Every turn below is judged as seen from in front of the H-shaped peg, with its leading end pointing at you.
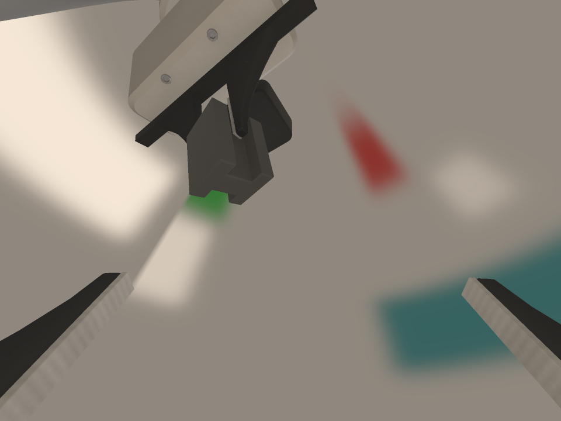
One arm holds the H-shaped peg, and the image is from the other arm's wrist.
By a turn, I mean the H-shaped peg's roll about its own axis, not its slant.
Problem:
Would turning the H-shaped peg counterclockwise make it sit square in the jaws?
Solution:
no
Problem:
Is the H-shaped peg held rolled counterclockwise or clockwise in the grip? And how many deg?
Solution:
counterclockwise, 16.0 deg
